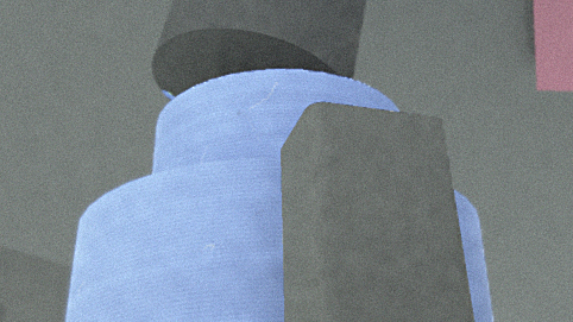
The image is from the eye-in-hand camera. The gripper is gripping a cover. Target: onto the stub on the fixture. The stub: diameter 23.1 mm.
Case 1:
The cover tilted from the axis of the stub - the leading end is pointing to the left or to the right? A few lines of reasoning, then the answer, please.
Leading end at (280, 129)
20 mm back along its center line: (281, 311)
If it were straight, that would be at (240, 305)
The difference has a component of 41.0 px to the right
At about 10.05 px/mm, that's 41.0 / 10.05 = 4.1 mm
Its back end leans asin(4.1 / 20) = 12° that way, so its leading end points to the left
Answer: left

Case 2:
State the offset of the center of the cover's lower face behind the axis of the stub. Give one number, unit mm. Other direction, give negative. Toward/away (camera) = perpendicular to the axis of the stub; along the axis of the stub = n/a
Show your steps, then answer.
Leading end at (280, 129), stub at (249, 88)
Gap along the axis ≈ 3.6 mm
Pushed straight on, it lands at (286, 101)
Its miss has a component of 4.3 px away from the viewer
Scale that way ≈ 4.4 px/mm
Offset = 4.3 / 4.4 = 1.0 mm
Answer: 1.0

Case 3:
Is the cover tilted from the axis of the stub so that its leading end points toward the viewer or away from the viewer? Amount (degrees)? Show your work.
If it were straight, the cover would be seen about 62° from end-on
It's seen about 64° from end-on
Its back end leans 64 - 62 = 2° away from the viewer, so its leading end points toward the viewer
Answer: 2° toward
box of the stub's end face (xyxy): [152, 28, 348, 139]
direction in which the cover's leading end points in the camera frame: [-0.03, -0.81, 0.59]
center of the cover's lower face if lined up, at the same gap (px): (242, 115)
